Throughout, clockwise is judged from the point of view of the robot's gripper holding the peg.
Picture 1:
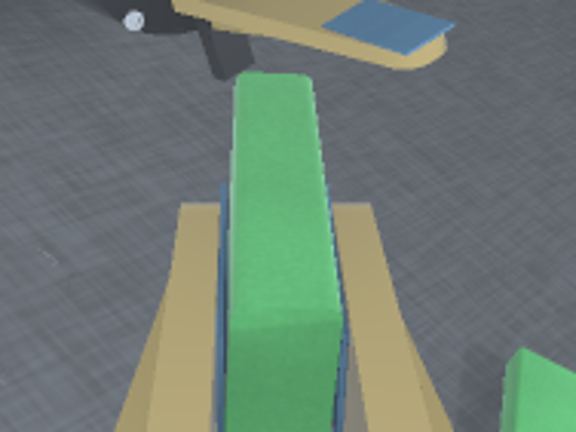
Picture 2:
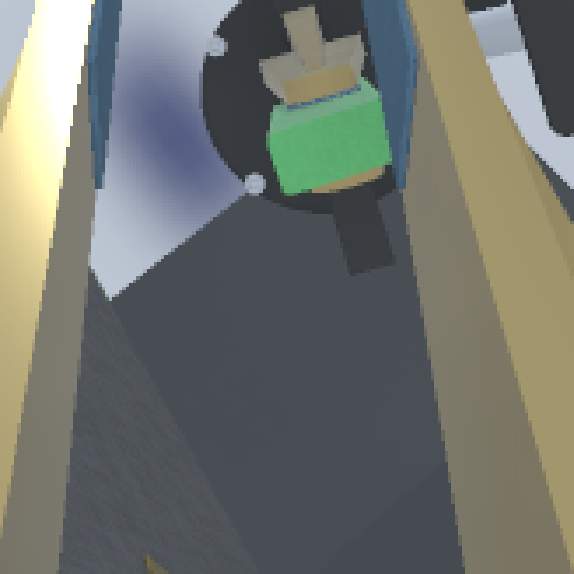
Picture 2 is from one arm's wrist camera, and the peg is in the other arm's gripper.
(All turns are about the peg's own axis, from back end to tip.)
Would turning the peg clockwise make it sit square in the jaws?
no
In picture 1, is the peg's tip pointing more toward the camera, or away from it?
away
